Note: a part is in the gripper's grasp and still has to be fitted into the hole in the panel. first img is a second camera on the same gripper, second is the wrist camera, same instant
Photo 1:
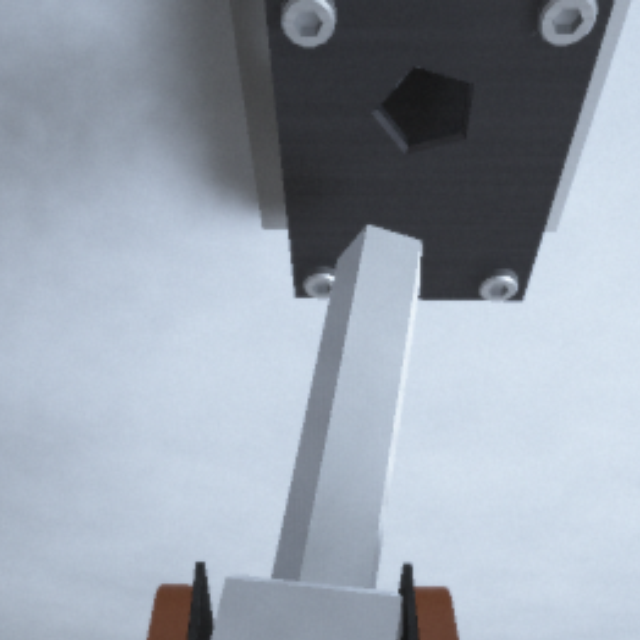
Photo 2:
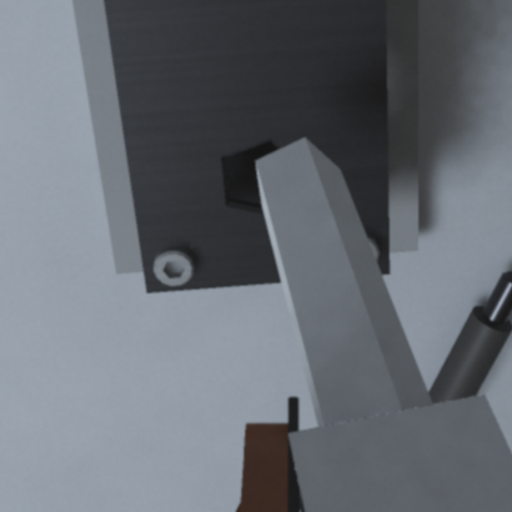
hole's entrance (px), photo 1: (425, 112)
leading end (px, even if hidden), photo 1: (383, 259)
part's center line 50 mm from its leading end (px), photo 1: (330, 561)
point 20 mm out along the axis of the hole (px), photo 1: (423, 226)
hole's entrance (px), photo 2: (260, 179)
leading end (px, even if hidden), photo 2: (294, 175)
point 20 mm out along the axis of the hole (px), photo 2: (264, 234)
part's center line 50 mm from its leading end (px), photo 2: (372, 421)
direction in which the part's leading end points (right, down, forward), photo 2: [-0.16, -0.56, 0.81]
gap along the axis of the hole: 18 mm
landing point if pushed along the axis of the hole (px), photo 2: (288, 130)
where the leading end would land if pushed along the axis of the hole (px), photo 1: (386, 160)
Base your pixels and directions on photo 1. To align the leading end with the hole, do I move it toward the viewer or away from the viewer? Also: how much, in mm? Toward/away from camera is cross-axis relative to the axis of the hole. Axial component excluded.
toward, 8 mm
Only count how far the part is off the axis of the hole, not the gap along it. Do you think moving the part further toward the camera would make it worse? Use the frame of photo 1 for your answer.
No
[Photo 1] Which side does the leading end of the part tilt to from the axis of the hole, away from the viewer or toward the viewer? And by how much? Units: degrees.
away, 8 degrees
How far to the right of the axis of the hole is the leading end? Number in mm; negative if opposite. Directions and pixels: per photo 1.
-5
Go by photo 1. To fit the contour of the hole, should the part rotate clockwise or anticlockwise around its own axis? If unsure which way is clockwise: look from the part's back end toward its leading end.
clockwise
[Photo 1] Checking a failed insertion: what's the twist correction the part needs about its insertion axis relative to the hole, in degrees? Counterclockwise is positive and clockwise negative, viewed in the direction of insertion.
-4°
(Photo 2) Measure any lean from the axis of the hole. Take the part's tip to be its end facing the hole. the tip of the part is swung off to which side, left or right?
left
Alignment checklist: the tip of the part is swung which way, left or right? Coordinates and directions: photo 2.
left
